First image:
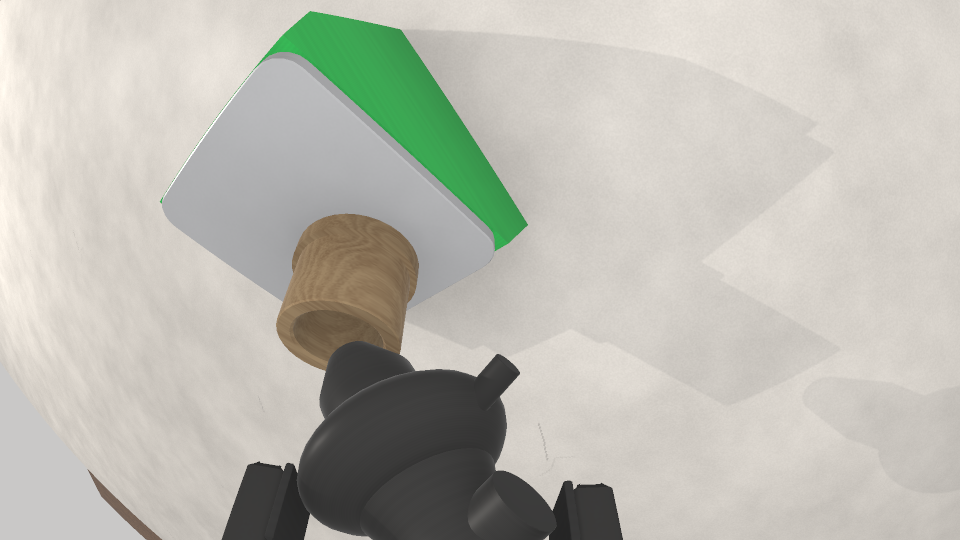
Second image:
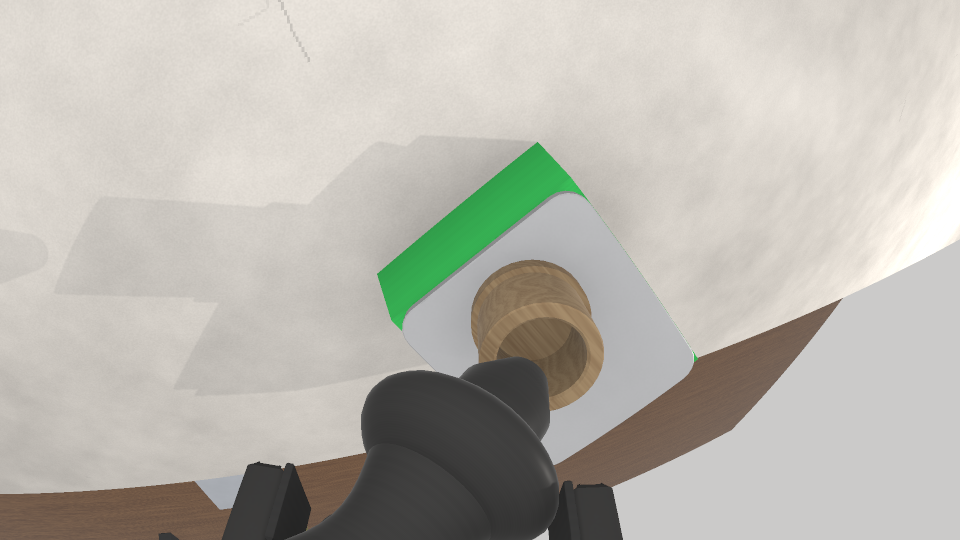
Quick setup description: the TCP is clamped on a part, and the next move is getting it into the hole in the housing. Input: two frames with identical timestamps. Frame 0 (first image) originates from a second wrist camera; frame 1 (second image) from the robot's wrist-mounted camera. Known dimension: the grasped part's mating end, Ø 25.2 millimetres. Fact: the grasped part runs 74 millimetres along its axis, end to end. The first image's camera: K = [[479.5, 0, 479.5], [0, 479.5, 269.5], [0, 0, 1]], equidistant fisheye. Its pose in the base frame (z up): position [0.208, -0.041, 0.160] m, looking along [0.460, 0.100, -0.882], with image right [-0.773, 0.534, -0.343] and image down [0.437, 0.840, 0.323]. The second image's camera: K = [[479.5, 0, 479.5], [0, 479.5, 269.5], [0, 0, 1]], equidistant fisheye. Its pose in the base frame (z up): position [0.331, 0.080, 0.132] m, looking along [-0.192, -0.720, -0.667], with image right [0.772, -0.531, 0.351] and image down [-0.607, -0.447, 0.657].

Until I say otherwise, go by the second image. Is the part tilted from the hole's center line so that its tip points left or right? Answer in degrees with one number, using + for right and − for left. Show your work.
Tip at (523, 378)
50 mm back along its center line: (408, 519)
If it were straight, that would be at (551, 524)
The difference has a component of 145.1 px left
At about 5.31 px/mm, that's 145.1 / 5.31 = 27.3 mm
Its rear end leans asin(27.3 / 50) = 33° that way, so its tip points right
Final answer: 33

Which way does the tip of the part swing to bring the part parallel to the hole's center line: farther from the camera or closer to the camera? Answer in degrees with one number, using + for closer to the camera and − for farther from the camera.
-1
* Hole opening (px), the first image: (337, 341)
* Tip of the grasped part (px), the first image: (352, 362)
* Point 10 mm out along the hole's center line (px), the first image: (330, 372)
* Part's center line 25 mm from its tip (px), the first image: (390, 432)
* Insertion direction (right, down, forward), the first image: [0.01, -0.72, 0.70]
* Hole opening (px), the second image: (542, 361)
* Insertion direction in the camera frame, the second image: [-0.02, -0.33, 0.95]
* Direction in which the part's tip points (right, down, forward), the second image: [0.51, -0.41, 0.75]
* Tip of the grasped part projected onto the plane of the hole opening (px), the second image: (521, 365)
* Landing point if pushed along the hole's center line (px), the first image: (357, 340)
